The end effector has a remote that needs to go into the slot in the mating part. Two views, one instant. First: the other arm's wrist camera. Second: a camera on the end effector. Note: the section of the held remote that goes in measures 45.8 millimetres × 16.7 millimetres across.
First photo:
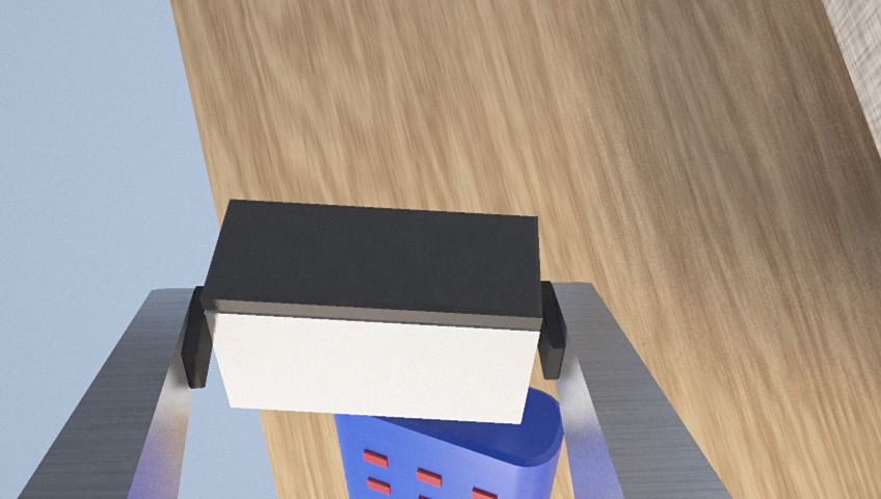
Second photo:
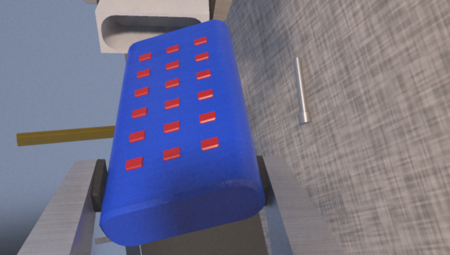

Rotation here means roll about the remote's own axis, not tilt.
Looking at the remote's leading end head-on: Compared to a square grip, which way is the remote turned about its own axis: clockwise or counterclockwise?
clockwise
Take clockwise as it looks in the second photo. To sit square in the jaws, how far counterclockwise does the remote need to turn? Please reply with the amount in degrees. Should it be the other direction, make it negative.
-18
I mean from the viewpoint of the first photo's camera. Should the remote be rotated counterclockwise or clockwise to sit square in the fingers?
counterclockwise
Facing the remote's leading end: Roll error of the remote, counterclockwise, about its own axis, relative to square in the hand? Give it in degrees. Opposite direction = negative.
-18
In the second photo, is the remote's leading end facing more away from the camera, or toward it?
away
